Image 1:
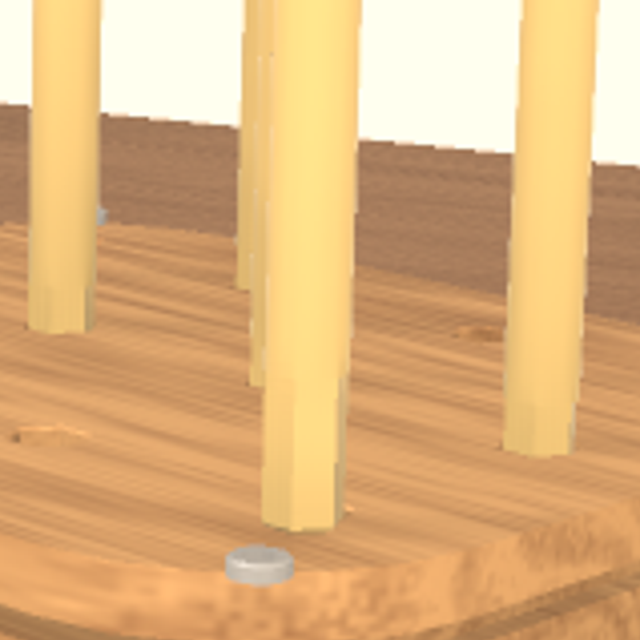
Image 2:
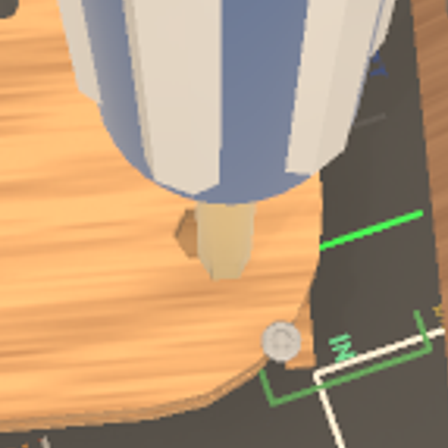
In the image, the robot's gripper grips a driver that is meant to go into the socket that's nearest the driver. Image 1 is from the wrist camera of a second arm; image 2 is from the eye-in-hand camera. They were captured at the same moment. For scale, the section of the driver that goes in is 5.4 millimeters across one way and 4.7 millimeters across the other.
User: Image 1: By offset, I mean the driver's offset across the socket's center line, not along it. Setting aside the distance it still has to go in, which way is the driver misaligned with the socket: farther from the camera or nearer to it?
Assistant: Nearer
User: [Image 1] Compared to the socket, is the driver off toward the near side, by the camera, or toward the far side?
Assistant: Toward the near side, 3.5 mm.
